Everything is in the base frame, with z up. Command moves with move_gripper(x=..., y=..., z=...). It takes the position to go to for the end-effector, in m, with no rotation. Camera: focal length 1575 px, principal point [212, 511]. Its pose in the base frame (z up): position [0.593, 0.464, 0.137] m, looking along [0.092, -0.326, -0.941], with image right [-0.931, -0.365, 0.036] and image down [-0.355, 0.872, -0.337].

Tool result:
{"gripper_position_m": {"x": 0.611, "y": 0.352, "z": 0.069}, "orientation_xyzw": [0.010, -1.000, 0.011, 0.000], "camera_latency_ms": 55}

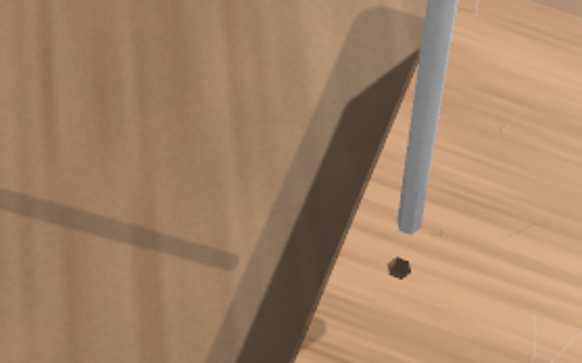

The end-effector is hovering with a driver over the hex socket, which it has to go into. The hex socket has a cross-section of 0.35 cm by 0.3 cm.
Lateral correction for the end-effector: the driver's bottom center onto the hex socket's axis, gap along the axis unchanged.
move_gripper(x=0.610, y=0.353, z=0.069)

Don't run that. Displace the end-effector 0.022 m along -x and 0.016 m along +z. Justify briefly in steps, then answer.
Now at {"x": 0.611, "y": 0.352, "z": 0.069}
Move by {"x": -0.022, "y": 0.000, "z": 0.016}
x: 0.611 - 0.022 = 0.589
y: 0.352 + 0.000 = 0.352
z: 0.069 + 0.016 = 0.085
=> move_gripper(x=0.589, y=0.352, z=0.085)
